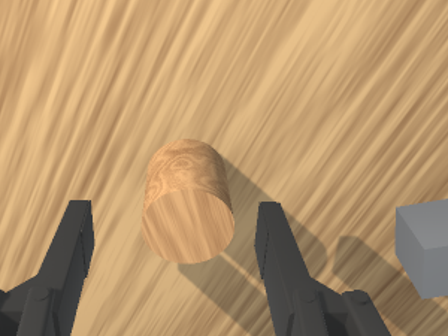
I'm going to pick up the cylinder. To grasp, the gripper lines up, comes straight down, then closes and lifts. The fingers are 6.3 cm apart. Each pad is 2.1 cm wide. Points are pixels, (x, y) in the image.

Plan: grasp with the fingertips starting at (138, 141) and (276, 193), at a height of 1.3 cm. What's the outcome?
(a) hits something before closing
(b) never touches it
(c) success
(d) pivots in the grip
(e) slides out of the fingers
c
